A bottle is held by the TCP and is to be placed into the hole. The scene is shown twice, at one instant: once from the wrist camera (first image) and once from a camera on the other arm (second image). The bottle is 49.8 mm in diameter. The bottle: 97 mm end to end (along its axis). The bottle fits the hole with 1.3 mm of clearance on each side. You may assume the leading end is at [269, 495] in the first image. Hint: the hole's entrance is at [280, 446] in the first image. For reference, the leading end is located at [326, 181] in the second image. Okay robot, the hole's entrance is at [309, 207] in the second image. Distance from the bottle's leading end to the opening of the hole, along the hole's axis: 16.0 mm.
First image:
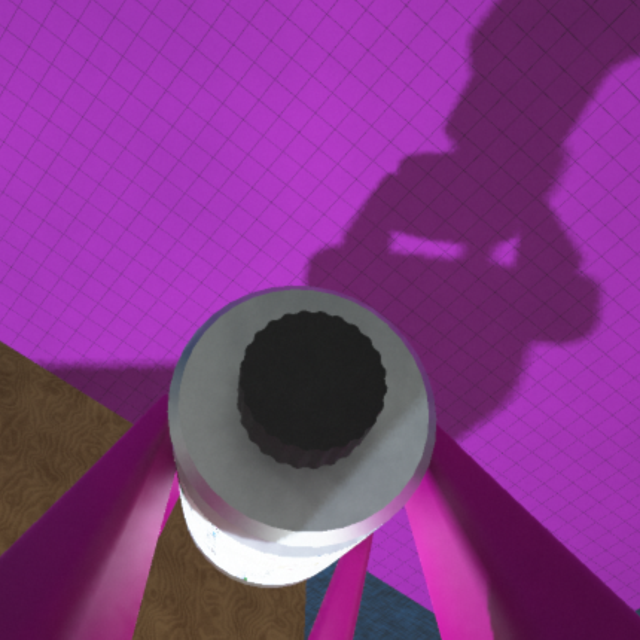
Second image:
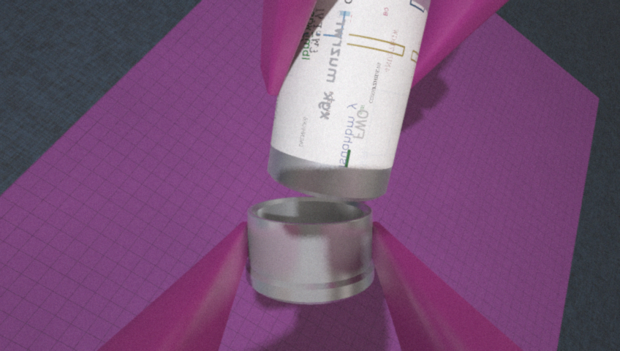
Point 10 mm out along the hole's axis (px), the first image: [280, 432]
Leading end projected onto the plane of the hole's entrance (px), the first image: [270, 515]
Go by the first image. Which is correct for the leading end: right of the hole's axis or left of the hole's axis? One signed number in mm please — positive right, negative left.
-4
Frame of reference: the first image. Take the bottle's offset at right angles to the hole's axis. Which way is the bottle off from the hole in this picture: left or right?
left
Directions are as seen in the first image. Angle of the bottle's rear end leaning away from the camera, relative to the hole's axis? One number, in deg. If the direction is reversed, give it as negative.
-10
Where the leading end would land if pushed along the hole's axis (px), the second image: [325, 219]
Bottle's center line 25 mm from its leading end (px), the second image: [337, 122]
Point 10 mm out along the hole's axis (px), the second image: [309, 187]
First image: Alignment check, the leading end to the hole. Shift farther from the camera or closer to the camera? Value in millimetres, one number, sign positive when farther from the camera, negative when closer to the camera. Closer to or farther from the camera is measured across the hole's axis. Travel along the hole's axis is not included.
22
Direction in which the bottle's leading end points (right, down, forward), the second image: [-0.16, 0.96, 0.24]
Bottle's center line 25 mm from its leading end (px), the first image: [276, 475]
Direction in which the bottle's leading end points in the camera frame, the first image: [-0.08, 0.47, 0.88]
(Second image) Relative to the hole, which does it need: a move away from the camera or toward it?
away
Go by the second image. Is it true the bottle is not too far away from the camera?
Yes
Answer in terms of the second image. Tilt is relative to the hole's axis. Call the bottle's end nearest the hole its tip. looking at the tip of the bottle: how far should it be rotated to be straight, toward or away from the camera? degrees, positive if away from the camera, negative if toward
-7°
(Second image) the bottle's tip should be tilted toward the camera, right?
yes
